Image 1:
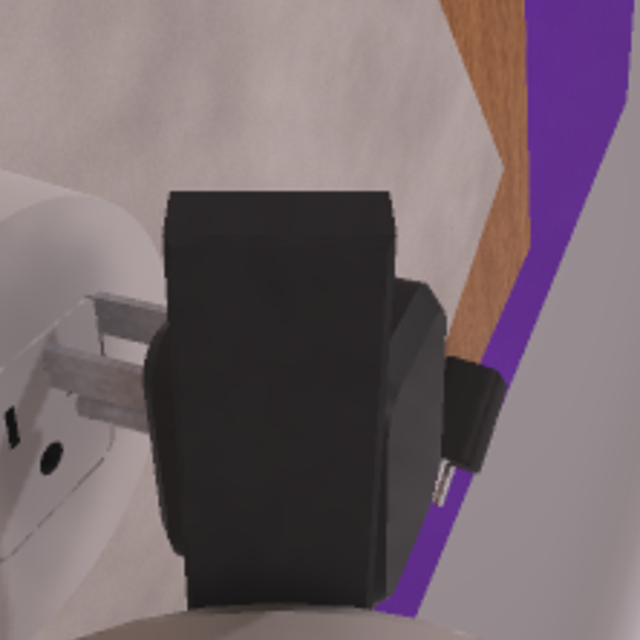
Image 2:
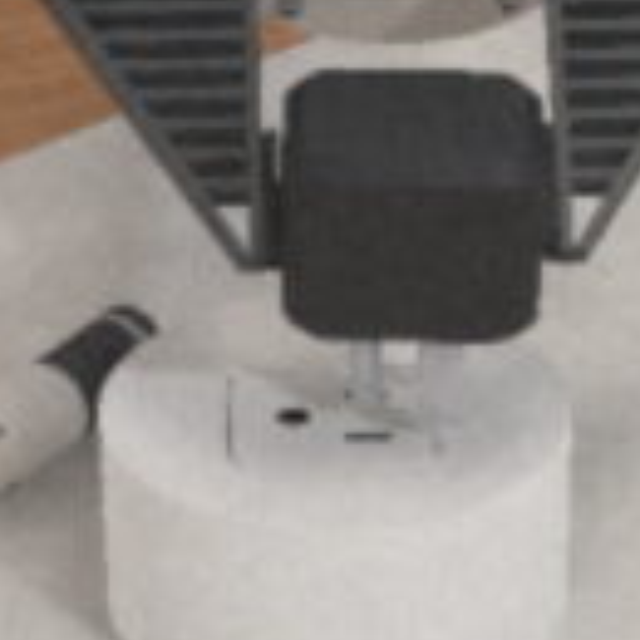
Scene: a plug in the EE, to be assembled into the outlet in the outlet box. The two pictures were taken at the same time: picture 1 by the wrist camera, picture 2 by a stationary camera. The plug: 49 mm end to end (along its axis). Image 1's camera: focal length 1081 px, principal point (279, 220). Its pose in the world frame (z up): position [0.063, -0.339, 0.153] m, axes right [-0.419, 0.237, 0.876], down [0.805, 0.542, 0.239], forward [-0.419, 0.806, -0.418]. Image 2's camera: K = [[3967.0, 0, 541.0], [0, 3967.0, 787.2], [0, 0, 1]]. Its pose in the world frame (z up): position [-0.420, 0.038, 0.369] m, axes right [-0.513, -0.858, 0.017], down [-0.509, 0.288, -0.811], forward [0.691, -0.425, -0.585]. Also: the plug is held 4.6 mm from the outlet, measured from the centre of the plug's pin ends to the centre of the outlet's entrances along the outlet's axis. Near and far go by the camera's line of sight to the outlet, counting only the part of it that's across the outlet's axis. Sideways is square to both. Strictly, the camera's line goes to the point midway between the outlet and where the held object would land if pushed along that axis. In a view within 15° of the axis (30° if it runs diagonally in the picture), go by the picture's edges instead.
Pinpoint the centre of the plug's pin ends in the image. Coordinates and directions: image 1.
(77, 366)
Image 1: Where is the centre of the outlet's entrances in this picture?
(46, 428)
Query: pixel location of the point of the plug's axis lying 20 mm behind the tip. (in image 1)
(204, 398)
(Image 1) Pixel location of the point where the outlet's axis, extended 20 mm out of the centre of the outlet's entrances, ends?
(161, 474)
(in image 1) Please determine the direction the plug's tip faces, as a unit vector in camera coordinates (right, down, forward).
[-0.92, -0.17, 0.36]
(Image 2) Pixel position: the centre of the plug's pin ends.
(404, 399)
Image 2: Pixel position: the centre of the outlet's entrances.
(332, 416)
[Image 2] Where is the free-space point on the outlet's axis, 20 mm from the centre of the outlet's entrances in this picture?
(330, 298)
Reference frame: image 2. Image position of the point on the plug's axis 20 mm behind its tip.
(408, 287)
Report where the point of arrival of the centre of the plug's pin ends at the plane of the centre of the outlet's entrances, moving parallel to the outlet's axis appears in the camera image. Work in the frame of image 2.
(404, 426)
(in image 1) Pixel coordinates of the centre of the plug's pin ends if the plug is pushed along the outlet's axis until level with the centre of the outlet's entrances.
(51, 357)
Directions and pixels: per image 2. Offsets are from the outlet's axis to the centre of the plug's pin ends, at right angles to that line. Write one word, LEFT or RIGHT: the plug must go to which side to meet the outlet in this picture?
LEFT
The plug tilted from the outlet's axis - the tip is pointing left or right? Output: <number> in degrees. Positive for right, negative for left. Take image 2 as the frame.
-2
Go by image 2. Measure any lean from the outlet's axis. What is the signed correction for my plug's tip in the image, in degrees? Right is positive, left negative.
2°
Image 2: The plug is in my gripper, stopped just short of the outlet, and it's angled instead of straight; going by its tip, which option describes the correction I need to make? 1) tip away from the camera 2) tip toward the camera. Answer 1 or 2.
2
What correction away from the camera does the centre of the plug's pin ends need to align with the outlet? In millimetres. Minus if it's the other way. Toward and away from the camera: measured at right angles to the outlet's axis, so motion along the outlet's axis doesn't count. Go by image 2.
3
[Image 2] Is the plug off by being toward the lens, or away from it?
Toward the lens, 3 mm.
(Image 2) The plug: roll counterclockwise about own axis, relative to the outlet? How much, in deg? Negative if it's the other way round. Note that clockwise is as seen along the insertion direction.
0
